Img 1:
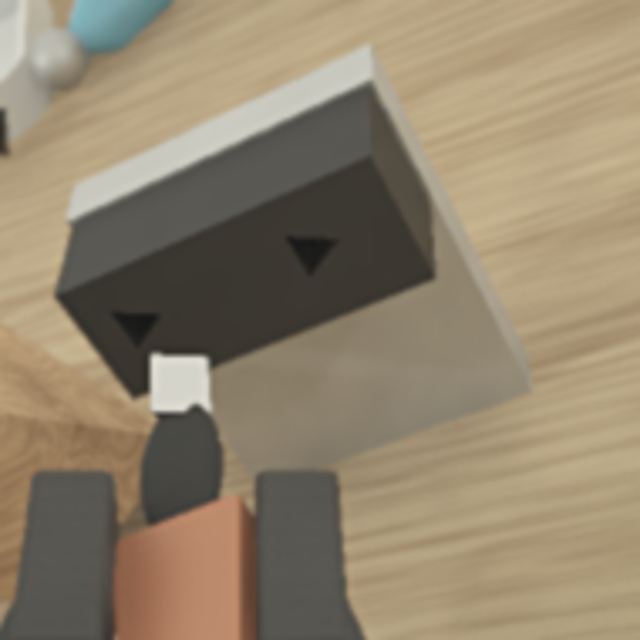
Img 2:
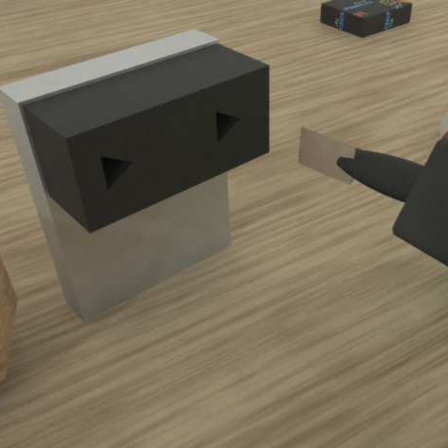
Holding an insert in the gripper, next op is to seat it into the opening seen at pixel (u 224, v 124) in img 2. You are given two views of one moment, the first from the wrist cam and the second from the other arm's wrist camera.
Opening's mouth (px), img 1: [311, 251]
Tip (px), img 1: [177, 369]
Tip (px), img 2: [306, 141]
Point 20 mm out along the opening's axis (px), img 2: [276, 153]
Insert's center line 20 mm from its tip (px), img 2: [396, 177]
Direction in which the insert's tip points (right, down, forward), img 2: [-0.74, -0.44, 0.51]
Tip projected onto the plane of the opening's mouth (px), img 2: [182, 78]
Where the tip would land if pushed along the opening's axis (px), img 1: [201, 204]
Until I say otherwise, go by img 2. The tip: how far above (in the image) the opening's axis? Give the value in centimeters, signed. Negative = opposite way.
0.50
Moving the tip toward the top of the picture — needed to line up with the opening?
No
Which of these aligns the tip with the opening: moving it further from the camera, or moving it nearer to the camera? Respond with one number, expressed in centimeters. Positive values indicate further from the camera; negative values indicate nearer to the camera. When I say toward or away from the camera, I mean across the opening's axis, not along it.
1.84
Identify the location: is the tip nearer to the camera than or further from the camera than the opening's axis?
Nearer
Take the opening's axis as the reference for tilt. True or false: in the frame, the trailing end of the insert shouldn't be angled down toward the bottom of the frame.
False
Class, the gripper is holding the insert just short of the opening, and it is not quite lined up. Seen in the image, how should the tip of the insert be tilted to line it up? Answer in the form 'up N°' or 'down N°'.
up 5°
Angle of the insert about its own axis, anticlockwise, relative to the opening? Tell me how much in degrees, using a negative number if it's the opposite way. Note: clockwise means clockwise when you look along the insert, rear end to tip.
-4
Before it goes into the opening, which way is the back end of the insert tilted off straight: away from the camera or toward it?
The back end is tilted 6° away from the camera.
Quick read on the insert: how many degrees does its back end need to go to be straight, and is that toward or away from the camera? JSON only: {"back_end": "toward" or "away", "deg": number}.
{"back_end": "toward", "deg": 6}
